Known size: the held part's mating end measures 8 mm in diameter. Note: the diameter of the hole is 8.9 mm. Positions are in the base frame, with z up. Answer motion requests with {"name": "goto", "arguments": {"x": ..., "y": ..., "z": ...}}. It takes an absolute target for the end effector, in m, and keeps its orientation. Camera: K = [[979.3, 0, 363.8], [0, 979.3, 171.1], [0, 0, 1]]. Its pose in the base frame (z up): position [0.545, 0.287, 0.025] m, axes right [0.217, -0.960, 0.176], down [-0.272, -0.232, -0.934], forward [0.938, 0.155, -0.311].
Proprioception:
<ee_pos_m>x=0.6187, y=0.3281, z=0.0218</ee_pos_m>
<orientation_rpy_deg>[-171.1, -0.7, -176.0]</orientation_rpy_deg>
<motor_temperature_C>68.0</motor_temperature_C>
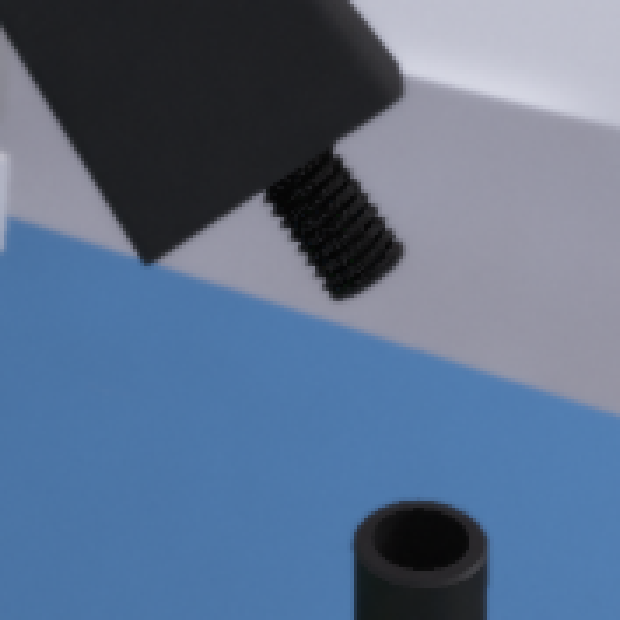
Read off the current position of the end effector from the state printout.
x=0.6187, y=0.3281, z=0.0218

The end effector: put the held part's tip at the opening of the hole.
{"name": "goto", "arguments": {"x": 0.6188, "y": 0.3187, "z": -0.0024}}

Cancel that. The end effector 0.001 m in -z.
{"name": "goto", "arguments": {"x": 0.6187, "y": 0.3281, "z": 0.0208}}
